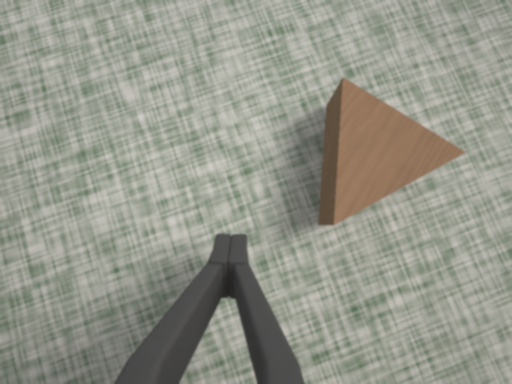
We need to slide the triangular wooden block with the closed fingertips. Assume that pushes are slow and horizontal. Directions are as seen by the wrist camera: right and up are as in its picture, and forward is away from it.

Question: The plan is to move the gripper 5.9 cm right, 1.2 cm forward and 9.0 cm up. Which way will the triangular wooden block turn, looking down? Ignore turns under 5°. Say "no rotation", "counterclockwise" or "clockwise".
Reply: clockwise

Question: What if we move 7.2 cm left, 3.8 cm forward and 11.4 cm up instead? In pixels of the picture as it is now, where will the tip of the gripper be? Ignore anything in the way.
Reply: [114, 42]

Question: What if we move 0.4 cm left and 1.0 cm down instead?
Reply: [223, 273]

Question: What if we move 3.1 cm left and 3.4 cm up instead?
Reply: [163, 175]

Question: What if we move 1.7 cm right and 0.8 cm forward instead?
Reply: [270, 247]
